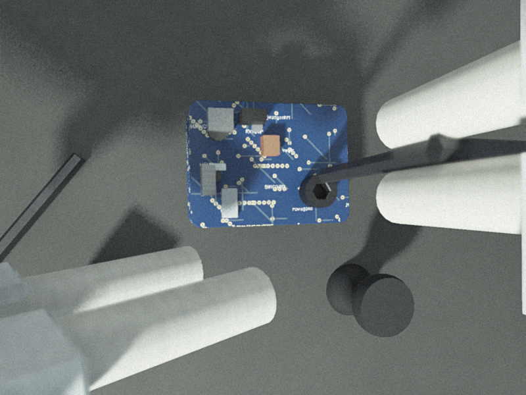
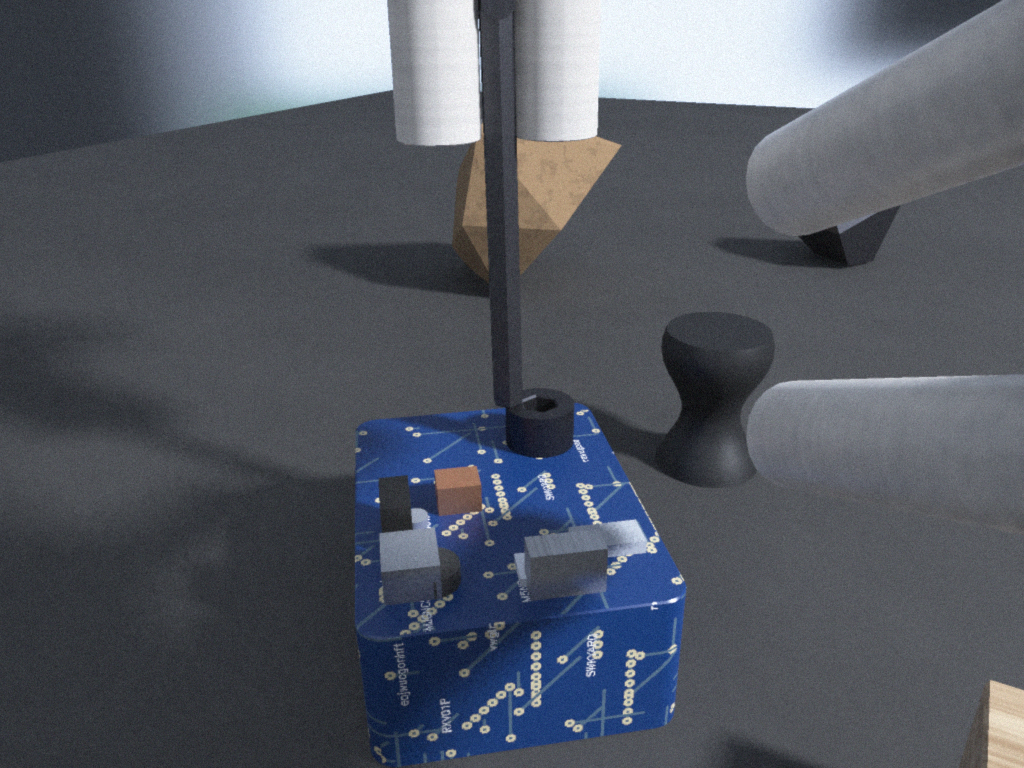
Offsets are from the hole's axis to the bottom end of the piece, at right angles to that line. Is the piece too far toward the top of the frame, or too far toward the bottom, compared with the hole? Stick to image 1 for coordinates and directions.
Too far toward the top

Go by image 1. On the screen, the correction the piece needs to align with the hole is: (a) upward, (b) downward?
(b) downward

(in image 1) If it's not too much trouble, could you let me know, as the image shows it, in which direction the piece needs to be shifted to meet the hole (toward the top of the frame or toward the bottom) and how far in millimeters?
Toward the bottom of the frame, 5.5 mm

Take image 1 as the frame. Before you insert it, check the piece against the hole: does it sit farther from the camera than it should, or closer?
Farther
